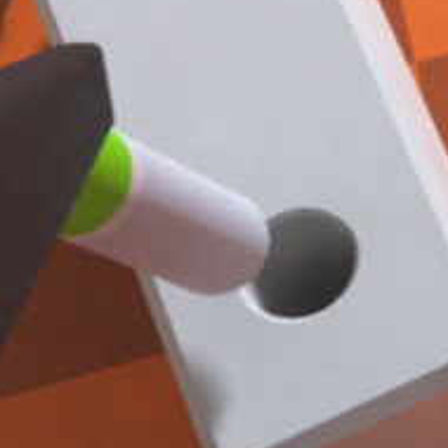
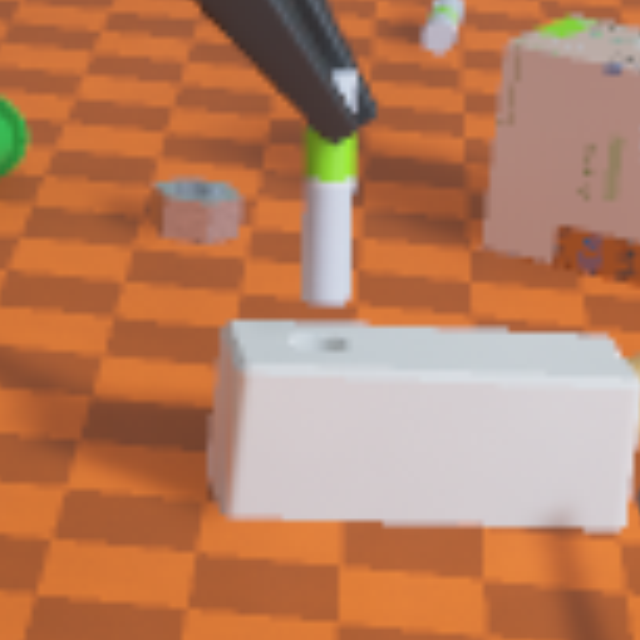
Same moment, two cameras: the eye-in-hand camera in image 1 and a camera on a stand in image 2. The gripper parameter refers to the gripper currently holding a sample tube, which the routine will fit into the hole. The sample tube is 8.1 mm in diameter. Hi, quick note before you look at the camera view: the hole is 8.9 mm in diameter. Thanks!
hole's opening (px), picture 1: (297, 264)
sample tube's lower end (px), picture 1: (225, 247)
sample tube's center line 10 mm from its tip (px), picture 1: (154, 215)
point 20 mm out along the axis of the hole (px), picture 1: (209, 162)
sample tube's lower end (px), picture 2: (324, 301)
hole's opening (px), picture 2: (318, 342)
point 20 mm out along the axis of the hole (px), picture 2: (332, 222)
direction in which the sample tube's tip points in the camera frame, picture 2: [-0.02, 0.99, -0.10]
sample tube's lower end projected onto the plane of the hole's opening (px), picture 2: (320, 335)
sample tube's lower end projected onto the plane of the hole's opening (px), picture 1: (250, 274)

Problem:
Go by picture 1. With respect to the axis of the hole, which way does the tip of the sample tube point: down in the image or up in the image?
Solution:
up

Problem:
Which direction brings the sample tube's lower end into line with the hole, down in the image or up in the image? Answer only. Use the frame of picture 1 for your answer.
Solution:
up

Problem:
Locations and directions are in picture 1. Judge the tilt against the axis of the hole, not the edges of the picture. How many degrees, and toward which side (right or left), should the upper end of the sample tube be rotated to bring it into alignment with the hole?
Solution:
9° to the right

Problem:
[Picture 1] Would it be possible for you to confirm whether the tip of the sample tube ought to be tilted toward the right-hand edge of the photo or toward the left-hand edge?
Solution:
It ought to be tilted toward the left-hand edge.

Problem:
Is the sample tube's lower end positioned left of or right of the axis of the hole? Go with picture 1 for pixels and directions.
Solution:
left

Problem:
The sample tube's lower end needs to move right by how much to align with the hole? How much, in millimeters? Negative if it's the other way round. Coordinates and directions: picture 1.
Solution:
+3.6

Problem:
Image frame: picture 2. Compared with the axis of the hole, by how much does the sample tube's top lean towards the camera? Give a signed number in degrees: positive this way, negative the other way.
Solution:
-11

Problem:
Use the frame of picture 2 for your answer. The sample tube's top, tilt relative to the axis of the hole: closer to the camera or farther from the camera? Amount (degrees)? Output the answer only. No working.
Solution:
11° farther
